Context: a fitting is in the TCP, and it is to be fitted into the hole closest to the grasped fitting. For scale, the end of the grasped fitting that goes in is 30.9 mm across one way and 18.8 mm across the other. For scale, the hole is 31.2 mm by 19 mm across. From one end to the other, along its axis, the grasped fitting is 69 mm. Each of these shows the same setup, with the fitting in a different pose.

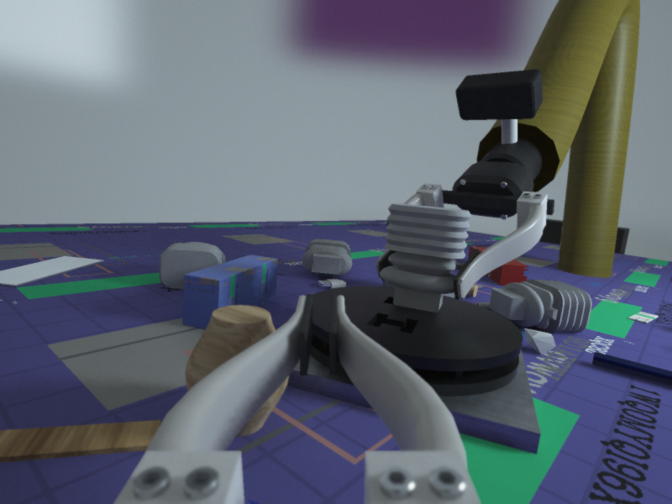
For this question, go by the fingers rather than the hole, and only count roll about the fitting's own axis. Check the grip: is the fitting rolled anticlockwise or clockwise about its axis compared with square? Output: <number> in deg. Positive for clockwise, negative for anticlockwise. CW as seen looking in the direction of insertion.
-18

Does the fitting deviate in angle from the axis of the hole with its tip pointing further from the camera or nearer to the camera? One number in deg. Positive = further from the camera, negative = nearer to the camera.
0

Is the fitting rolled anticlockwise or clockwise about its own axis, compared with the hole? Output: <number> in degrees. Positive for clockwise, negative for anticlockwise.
1

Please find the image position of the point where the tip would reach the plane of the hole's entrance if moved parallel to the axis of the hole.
(417, 305)

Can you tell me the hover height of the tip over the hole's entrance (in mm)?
0 mm

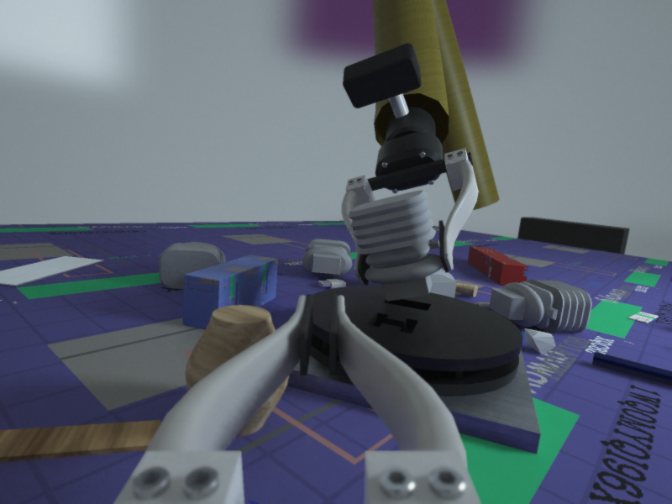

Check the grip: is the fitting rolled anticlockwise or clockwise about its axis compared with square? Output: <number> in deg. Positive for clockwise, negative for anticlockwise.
0

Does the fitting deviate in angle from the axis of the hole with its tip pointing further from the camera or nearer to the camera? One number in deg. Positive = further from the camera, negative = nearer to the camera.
7

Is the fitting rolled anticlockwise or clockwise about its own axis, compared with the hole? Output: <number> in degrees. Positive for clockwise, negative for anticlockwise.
0

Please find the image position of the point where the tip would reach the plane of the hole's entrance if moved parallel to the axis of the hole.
(408, 301)

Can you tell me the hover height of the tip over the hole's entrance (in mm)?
6 mm

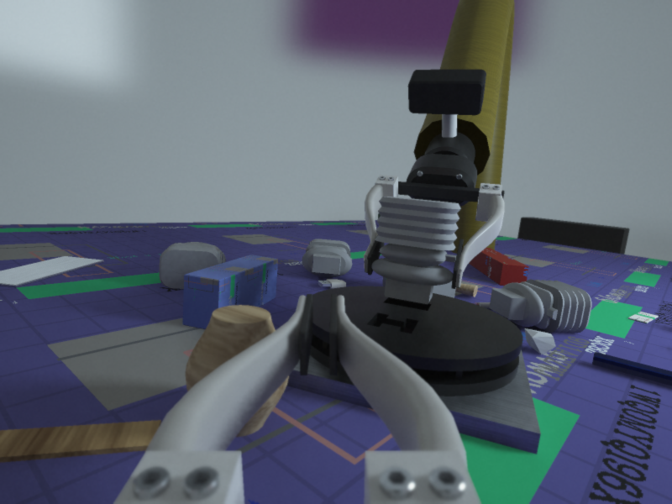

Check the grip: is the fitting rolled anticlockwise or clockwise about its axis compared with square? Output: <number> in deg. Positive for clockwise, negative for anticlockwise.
0

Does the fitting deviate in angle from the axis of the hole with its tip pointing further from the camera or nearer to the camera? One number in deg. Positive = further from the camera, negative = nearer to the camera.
0

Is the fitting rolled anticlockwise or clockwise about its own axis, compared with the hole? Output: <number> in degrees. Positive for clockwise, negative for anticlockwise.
0

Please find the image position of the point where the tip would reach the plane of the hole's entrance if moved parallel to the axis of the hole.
(407, 303)

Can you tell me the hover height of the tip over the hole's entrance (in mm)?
4 mm

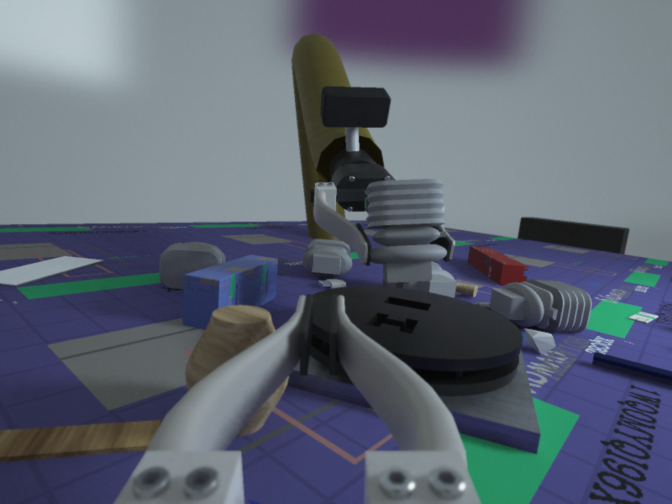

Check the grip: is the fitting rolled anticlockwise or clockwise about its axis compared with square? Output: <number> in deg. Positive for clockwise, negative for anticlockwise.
8

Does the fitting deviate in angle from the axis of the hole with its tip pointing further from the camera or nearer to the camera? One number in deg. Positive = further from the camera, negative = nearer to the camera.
-8

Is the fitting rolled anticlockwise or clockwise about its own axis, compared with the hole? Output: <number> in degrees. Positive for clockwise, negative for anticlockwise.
-21

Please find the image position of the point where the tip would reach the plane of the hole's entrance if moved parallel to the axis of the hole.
(404, 302)

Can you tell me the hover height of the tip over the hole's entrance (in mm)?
16 mm

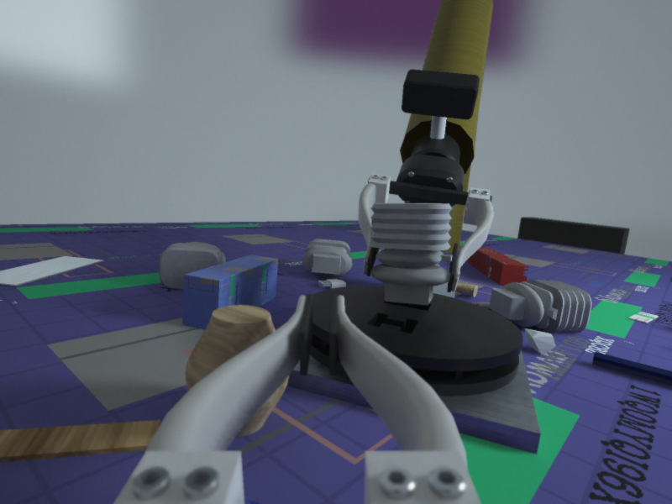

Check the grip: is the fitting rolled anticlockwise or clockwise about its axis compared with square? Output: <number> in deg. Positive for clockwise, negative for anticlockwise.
8

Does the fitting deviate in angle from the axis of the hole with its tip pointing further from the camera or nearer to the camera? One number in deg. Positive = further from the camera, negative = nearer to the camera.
-1

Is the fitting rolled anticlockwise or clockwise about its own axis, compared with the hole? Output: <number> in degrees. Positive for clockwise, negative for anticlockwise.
1

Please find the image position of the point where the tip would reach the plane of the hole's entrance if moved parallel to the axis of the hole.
(408, 302)

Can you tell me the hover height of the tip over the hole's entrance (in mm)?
2 mm

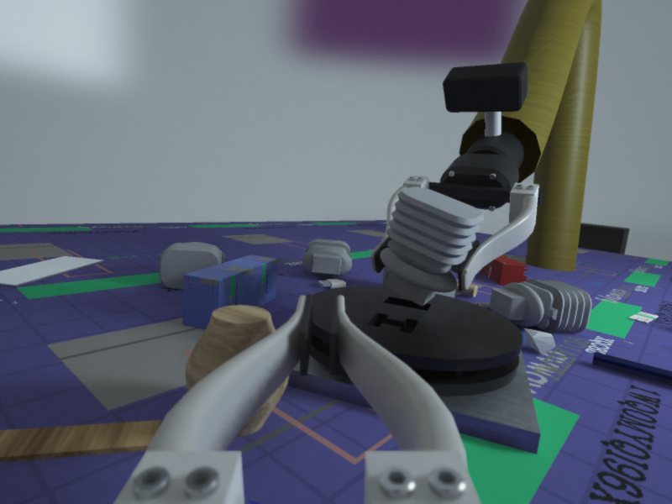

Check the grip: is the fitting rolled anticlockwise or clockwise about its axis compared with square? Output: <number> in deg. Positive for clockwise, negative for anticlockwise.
1

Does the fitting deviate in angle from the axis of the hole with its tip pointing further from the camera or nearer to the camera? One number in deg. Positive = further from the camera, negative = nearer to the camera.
14

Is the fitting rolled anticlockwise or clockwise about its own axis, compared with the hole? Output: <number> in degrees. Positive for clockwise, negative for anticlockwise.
14

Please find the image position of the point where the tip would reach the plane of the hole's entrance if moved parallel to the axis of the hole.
(407, 303)

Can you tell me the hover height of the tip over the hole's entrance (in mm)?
8 mm
